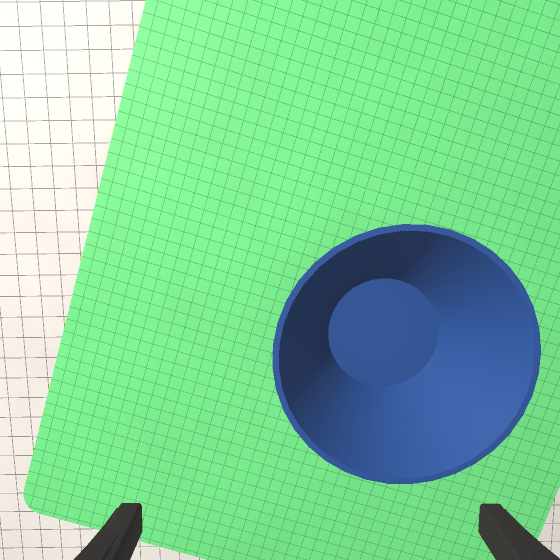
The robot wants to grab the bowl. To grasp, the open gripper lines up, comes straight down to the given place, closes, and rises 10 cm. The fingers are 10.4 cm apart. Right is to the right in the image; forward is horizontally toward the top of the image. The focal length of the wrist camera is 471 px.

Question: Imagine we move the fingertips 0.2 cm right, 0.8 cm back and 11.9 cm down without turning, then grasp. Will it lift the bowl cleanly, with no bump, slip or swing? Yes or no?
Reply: No
